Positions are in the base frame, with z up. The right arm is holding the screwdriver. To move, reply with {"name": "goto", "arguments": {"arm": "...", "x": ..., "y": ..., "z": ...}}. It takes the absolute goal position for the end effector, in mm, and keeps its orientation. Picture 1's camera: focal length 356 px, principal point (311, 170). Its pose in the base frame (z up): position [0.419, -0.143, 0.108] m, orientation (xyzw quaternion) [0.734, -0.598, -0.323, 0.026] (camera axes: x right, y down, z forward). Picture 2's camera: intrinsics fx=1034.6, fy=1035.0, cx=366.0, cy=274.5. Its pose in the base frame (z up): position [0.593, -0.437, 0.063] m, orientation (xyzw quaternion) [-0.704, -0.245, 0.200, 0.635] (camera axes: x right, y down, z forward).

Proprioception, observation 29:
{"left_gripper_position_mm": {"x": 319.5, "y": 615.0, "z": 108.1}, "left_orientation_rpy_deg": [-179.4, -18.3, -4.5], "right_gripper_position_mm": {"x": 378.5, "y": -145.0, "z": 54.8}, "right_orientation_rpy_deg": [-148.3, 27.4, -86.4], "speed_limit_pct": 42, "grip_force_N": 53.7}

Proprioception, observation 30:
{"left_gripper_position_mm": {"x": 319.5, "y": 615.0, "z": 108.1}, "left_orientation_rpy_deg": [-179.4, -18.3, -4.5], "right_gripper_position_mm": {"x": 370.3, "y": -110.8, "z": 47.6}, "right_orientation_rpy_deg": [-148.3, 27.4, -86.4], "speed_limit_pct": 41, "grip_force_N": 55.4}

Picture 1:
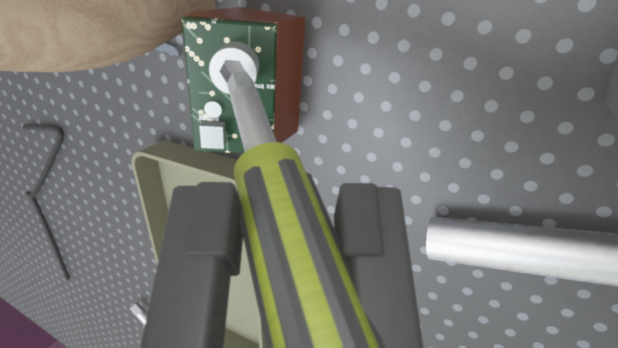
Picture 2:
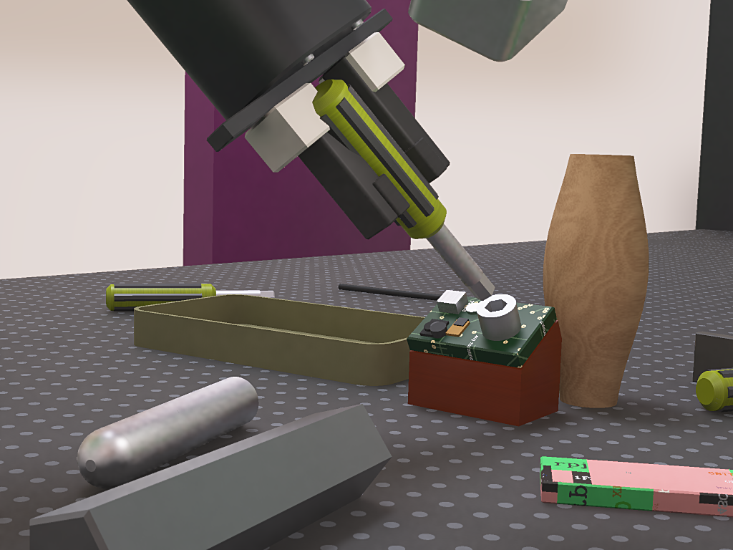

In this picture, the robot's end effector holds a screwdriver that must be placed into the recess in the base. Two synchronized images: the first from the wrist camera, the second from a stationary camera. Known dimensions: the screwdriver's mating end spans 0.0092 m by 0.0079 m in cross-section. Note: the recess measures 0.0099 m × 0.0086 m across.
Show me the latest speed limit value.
41%
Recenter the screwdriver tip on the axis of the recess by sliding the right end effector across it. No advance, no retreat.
{"name": "goto", "arguments": {"arm": "right", "x": 371.0, "y": -107.7, "z": 49.3}}
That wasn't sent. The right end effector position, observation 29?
{"x": 378.5, "y": -145.0, "z": 54.8}
